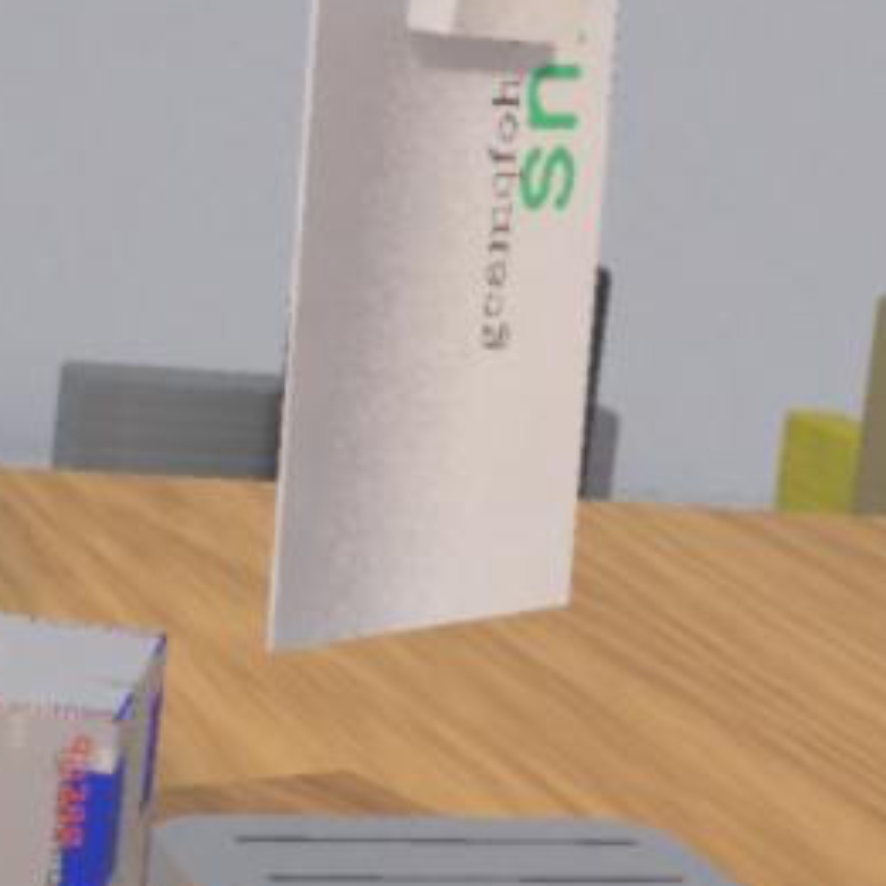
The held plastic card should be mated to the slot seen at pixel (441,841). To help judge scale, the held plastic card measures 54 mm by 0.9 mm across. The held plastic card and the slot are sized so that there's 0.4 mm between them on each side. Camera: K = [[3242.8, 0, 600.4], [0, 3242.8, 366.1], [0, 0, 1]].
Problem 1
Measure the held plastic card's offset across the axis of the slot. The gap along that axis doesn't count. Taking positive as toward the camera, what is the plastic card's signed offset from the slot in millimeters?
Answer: -10.2 mm
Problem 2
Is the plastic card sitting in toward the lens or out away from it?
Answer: out
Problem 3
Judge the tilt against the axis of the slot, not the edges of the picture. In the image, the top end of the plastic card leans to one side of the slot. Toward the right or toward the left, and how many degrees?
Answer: Toward the left, 2.3°
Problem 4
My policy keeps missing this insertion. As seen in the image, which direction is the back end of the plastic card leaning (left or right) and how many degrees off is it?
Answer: Left, 2.3 degrees
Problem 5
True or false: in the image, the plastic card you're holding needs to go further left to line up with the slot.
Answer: False
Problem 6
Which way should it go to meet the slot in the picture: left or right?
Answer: Right
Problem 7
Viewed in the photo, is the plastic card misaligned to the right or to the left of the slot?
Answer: Left
